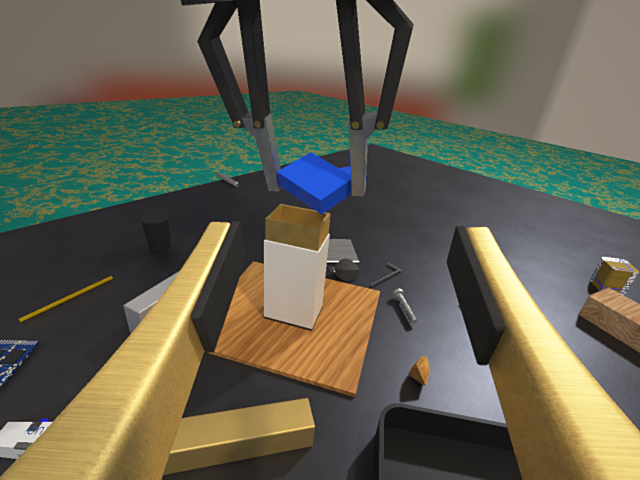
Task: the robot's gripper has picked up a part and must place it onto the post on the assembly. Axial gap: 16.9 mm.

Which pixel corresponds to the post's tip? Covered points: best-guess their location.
x=298, y=216
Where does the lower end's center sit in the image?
x=316, y=189
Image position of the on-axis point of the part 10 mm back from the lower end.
x=315, y=178
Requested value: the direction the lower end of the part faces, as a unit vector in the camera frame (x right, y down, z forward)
[0.04, 0.66, 0.75]
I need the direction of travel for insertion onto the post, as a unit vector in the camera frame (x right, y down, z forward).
[-0.08, 0.86, 0.50]
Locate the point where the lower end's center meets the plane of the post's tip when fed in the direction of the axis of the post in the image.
x=314, y=209
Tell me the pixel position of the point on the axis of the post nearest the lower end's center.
x=300, y=194
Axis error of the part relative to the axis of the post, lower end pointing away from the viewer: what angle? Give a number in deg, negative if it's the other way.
+19
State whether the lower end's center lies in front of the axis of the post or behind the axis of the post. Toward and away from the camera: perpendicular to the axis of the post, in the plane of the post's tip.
Behind
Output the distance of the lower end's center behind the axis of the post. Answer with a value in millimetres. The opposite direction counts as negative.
+12.5
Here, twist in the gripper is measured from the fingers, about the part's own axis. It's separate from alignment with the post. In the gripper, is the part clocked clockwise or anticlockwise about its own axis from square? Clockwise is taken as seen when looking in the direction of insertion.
Clockwise
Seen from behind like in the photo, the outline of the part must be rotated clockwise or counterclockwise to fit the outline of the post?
counterclockwise
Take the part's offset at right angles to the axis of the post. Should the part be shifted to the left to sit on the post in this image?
Yes
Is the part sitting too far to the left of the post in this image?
No
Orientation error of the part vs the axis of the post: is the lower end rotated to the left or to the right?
Right
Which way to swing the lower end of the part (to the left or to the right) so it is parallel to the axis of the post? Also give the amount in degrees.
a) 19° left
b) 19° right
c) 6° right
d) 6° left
d
